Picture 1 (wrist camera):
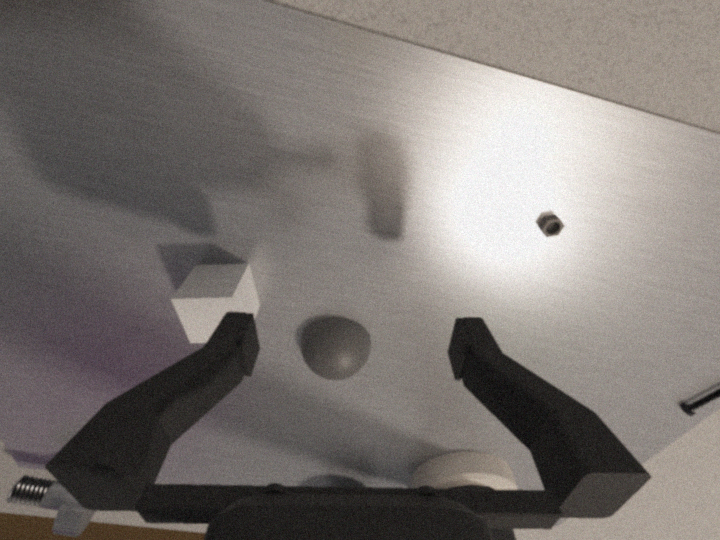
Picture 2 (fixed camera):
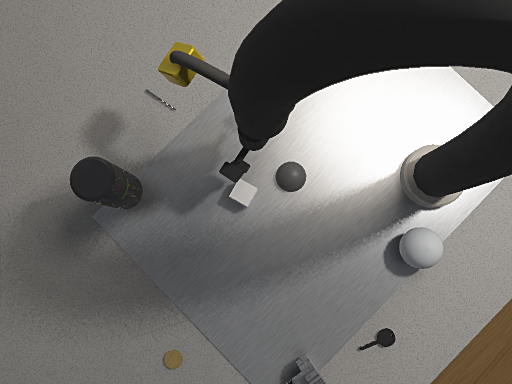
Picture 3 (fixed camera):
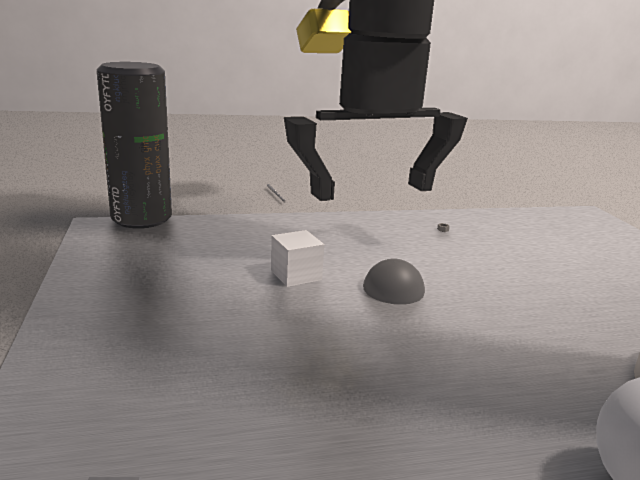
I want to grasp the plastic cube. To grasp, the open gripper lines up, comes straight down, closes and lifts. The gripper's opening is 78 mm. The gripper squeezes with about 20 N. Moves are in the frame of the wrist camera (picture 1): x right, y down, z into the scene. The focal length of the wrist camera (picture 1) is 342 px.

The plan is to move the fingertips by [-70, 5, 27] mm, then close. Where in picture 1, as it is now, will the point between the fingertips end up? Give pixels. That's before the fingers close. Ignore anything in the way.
[210, 333]

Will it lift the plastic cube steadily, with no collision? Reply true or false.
false
